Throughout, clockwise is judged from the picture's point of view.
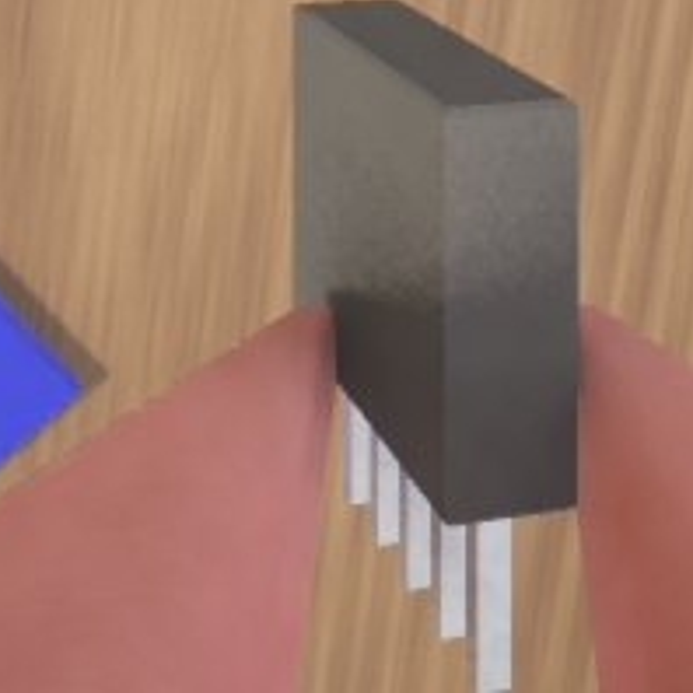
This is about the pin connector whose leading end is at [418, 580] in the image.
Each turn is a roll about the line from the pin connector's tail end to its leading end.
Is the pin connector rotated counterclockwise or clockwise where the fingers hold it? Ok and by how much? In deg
counterclockwise, 18°
